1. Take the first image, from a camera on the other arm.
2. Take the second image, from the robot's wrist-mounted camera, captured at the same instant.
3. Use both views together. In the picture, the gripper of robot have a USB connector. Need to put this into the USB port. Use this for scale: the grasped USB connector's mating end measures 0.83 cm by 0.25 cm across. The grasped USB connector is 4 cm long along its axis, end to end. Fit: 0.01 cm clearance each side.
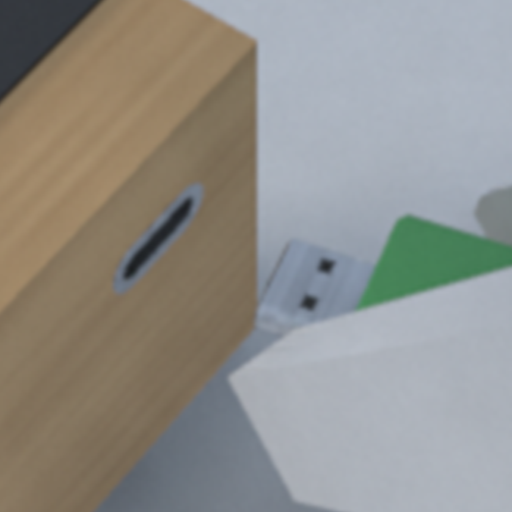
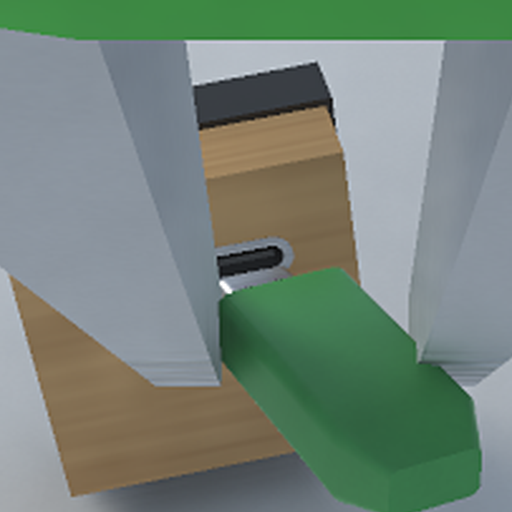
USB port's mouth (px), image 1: [158, 237]
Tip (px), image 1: [272, 281]
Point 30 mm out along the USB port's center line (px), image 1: [501, 450]
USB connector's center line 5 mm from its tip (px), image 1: [338, 302]
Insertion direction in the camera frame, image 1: [-0.78, -0.48, 0.40]
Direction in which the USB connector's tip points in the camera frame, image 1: [-0.93, -0.29, 0.24]
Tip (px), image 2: [252, 282]
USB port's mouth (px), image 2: [245, 261]
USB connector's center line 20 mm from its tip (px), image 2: [337, 375]
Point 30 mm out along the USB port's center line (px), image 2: [287, 416]
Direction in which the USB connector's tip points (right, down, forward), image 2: [-0.43, -0.57, 0.70]
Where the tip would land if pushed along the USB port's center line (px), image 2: [238, 233]
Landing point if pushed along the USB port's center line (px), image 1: [155, 210]
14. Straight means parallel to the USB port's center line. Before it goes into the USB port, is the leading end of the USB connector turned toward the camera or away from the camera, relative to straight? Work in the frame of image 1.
toward
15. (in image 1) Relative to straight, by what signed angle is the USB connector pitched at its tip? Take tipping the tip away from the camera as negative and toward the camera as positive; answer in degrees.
+9°
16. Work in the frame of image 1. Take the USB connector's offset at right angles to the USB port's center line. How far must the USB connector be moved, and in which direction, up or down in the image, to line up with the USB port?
1.6 mm down
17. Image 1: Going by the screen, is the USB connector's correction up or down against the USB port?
The correction is down on the screen.
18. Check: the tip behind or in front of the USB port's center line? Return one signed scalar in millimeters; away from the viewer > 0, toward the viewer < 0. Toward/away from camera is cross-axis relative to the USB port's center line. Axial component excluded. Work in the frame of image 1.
-3.3
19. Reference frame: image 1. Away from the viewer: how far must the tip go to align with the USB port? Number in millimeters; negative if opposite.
3.3
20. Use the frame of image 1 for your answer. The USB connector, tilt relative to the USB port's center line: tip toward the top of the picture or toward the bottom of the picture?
Down
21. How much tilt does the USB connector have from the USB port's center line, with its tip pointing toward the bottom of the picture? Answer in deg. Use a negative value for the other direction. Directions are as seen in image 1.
14
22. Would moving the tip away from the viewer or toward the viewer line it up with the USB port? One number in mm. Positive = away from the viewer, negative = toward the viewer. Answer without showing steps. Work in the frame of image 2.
3.7
